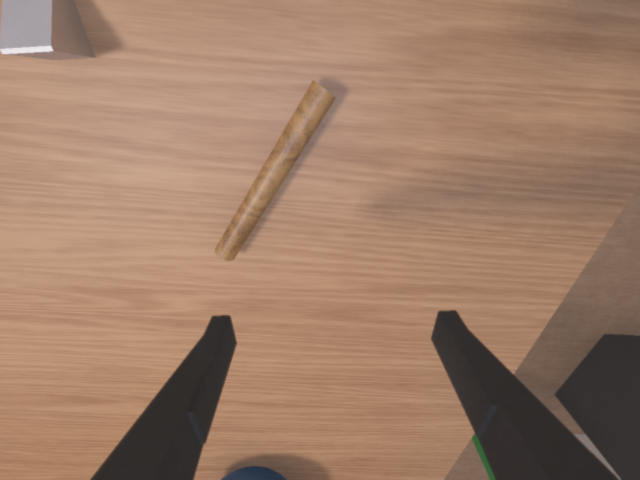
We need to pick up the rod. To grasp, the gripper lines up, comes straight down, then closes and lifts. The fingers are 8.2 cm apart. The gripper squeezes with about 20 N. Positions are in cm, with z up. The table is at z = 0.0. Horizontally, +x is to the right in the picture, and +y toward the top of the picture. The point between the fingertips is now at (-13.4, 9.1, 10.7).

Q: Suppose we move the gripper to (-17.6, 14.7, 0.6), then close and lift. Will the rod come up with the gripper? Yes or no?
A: Yes

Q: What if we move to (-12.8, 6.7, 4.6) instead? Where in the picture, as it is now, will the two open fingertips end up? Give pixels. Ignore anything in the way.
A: (274, 284) and (400, 281)

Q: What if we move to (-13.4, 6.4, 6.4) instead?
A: (259, 307) and (396, 304)

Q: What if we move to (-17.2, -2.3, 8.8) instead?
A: (210, 430) and (332, 427)

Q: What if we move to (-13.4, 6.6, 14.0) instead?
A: (220, 453) and (455, 448)

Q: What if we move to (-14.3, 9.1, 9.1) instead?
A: (223, 304) and (400, 300)

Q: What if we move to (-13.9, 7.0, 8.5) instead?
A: (241, 326) and (399, 323)

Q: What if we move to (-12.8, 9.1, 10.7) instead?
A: (248, 329) and (447, 325)

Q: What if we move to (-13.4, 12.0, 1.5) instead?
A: (264, 191) and (389, 188)
